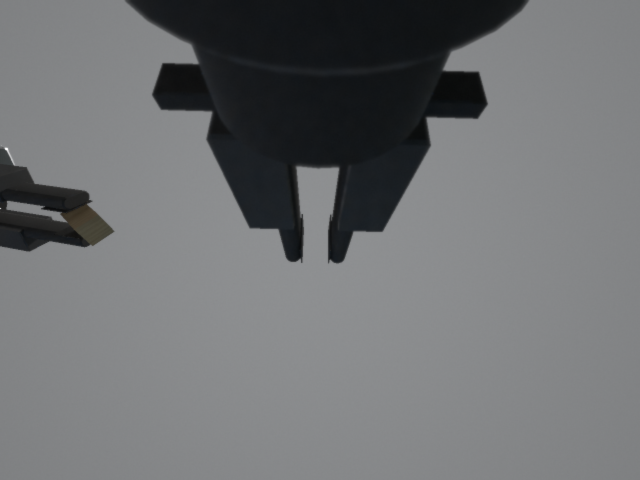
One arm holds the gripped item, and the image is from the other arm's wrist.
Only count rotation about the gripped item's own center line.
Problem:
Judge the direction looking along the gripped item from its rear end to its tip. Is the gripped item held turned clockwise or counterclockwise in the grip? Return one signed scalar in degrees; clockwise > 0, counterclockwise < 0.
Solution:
19
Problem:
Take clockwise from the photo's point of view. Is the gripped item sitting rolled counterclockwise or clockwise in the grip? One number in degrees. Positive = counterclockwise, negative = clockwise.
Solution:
19
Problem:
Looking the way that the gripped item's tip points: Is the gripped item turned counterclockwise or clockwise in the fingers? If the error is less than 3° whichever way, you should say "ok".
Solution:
Clockwise
